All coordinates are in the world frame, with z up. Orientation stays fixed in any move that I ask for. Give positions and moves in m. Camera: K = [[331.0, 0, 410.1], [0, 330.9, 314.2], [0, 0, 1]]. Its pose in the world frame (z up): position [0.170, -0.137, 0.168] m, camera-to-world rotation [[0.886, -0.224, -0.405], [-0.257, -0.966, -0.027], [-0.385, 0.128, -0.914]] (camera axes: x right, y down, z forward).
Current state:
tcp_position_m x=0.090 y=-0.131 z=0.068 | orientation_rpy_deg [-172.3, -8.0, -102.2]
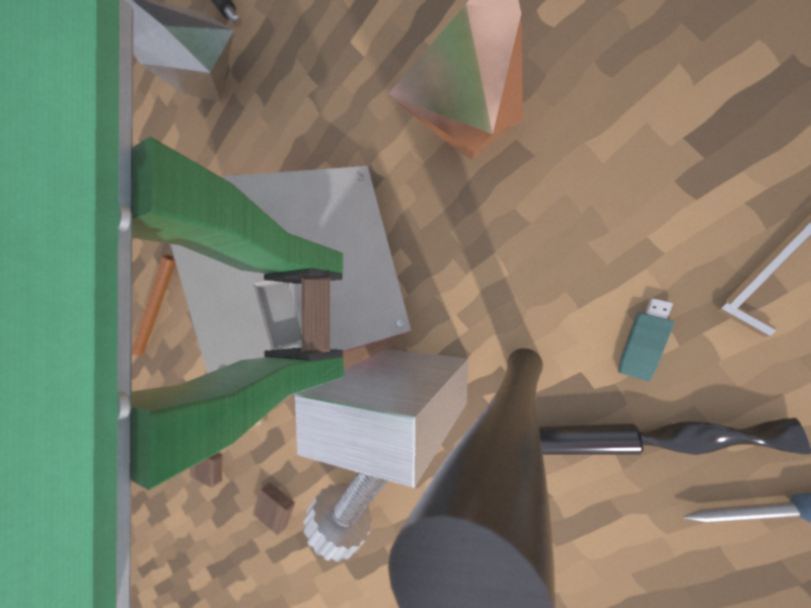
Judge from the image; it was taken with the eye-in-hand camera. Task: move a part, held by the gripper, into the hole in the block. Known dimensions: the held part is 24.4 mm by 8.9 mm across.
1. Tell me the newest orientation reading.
[-172.3, -8.0, -102.2]
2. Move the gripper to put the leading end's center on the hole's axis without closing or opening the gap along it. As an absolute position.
x=0.083 y=-0.125 z=0.075
